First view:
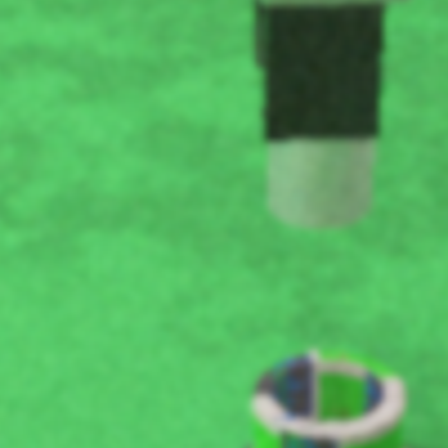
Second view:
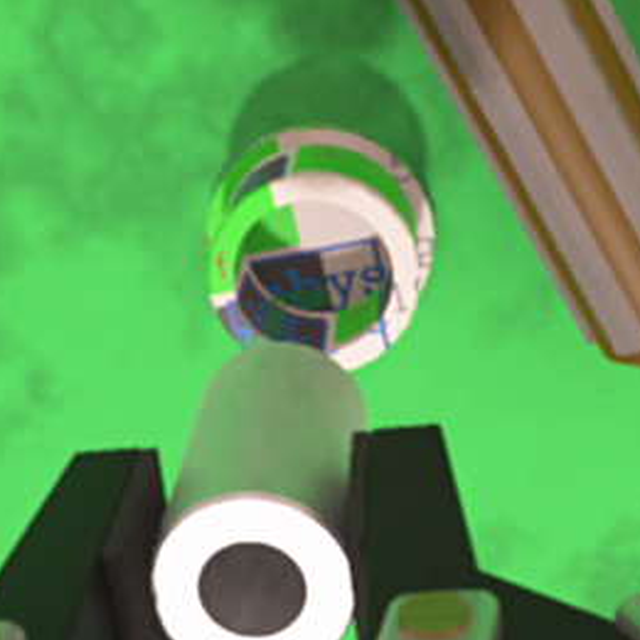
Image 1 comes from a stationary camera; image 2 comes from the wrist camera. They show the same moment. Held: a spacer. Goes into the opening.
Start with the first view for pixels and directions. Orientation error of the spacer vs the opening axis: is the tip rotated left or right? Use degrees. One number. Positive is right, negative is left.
0
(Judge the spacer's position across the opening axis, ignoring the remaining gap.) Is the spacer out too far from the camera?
Yes
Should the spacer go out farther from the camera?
No
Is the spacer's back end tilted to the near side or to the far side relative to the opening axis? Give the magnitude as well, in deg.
0 degrees
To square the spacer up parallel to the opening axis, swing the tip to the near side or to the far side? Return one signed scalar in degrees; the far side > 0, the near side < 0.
0
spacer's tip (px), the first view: (319, 203)
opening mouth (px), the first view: (328, 391)
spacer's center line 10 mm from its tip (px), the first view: (321, 148)
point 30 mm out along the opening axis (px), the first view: (334, 238)
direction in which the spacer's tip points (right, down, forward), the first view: [0.03, 0.77, 0.63]
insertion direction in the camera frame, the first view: [0.03, 0.77, 0.63]
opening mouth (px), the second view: (312, 278)
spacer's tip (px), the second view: (283, 420)
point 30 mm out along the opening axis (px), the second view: (295, 373)
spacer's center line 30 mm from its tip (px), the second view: (254, 577)
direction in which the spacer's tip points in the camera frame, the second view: [0.08, -0.32, 0.94]
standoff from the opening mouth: 36 mm
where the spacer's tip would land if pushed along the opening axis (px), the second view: (305, 297)
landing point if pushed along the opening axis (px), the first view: (313, 388)
